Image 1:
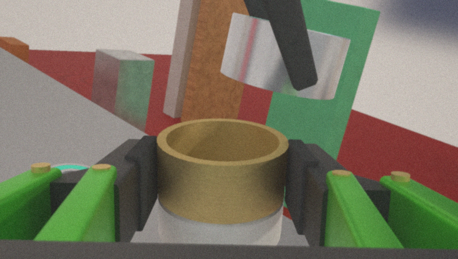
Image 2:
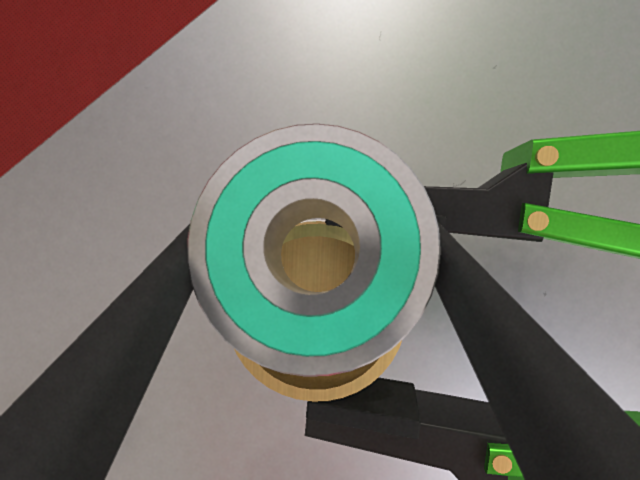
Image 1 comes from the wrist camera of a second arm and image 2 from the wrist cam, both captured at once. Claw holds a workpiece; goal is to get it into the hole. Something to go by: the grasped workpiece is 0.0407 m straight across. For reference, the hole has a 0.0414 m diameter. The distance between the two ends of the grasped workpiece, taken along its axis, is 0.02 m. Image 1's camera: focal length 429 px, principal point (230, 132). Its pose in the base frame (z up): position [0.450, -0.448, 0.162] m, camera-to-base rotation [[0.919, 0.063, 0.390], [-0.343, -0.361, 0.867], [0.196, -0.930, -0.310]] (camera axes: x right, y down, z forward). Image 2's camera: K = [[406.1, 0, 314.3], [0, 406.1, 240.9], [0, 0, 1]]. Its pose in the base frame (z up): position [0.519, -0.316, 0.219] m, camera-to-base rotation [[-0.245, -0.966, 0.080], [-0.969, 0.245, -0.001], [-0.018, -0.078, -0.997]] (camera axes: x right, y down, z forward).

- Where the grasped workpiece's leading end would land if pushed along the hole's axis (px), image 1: (272, 139)

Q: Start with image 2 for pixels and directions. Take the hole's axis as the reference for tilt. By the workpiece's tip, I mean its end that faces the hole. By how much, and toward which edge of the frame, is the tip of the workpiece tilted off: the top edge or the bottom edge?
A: 11° toward the bottom edge
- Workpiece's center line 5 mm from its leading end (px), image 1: (280, 69)
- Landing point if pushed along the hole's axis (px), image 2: (318, 245)

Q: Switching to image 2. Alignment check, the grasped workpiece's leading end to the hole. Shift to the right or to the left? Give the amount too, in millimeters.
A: 1 mm left

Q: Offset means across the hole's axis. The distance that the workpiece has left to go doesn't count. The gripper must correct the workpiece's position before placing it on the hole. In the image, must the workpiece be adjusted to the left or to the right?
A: To the left
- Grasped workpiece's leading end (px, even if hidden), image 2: (317, 254)
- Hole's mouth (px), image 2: (316, 314)
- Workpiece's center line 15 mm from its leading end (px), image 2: (313, 248)
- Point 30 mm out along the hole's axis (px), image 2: (314, 355)
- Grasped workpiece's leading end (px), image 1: (276, 83)
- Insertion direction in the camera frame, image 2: [0.01, -0.08, 1.00]

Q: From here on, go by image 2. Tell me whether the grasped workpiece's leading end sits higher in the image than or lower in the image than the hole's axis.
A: Higher
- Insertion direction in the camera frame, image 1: [-0.04, 0.94, 0.34]

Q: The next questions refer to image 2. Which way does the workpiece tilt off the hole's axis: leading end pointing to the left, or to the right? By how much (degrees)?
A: 3 degrees right

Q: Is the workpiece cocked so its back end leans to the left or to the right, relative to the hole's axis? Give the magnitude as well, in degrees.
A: 3 degrees left
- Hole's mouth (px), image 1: (223, 138)
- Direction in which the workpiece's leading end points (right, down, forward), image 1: [-0.21, 0.94, 0.27]
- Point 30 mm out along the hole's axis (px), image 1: (225, 56)
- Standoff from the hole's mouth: 21 mm
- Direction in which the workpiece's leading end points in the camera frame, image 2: [0.06, 0.10, 0.99]
